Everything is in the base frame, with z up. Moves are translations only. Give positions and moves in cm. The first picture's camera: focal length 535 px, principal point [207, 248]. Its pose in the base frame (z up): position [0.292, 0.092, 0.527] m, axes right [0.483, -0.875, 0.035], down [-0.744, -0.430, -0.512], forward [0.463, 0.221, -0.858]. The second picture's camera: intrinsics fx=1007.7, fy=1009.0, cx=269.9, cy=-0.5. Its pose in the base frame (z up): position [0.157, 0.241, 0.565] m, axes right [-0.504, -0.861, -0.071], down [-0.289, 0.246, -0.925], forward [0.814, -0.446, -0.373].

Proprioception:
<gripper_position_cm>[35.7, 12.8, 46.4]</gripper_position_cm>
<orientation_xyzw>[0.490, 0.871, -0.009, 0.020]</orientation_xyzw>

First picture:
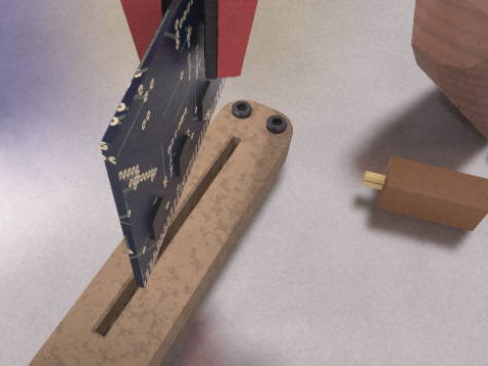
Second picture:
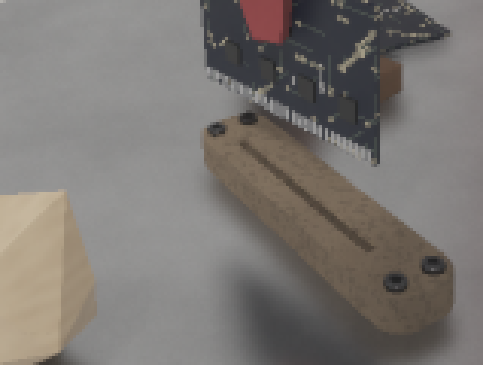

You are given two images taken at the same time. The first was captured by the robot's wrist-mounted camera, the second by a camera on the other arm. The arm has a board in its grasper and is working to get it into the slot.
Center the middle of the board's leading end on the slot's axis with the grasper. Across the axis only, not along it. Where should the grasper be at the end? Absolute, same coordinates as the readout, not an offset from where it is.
[35.1, 12.9, 46.4]

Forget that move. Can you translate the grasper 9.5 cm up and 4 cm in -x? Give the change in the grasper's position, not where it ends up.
[-4.0, 0.0, 9.5]
